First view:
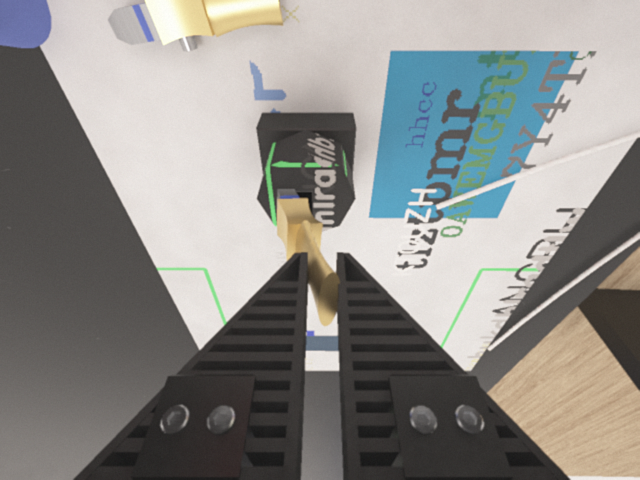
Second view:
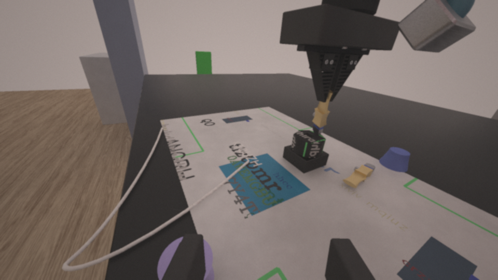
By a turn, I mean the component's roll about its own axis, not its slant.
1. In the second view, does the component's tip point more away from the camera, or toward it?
away
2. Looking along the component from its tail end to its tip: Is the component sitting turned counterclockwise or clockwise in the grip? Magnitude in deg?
5° clockwise
